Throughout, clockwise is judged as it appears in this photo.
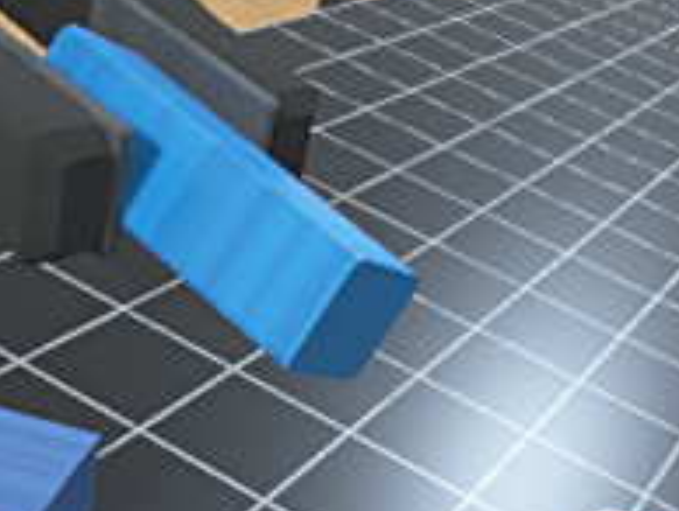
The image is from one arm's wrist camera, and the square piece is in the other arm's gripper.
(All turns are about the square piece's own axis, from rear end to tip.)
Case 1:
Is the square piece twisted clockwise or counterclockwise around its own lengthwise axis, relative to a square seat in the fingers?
Clockwise
